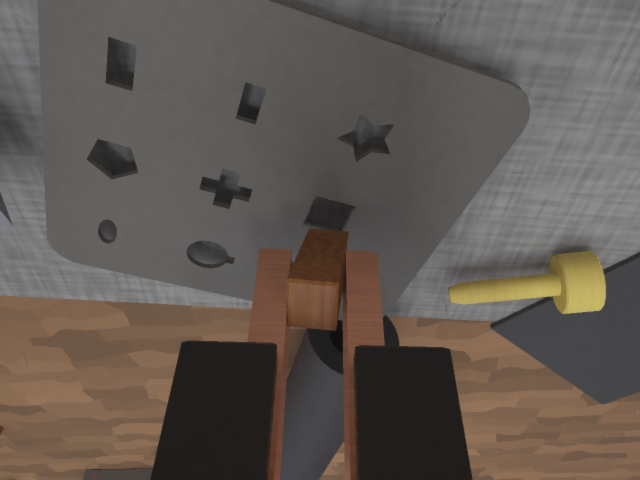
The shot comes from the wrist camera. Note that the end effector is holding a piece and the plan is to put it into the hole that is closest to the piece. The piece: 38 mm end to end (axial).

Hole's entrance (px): [329, 216]
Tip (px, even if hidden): [328, 248]
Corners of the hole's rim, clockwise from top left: [316, 197], [355, 207], [340, 234], [303, 224]
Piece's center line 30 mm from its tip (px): [315, 291]
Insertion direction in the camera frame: [0.02, -0.73, 0.69]
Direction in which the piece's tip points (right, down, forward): [0.10, -0.29, 0.95]
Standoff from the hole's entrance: 9 mm
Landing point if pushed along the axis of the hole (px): [328, 224]
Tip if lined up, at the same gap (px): [328, 240]
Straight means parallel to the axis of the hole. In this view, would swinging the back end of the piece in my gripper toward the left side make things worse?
Yes
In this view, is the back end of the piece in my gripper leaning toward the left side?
Yes
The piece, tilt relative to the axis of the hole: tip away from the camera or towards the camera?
Away
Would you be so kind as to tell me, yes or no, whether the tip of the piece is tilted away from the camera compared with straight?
Yes
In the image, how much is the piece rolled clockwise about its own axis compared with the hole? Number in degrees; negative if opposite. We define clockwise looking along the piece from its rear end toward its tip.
-18
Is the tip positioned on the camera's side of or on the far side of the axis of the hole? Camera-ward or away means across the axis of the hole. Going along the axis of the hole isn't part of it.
Far side
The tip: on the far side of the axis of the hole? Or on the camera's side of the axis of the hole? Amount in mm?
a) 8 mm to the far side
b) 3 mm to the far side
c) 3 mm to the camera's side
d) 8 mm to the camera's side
b
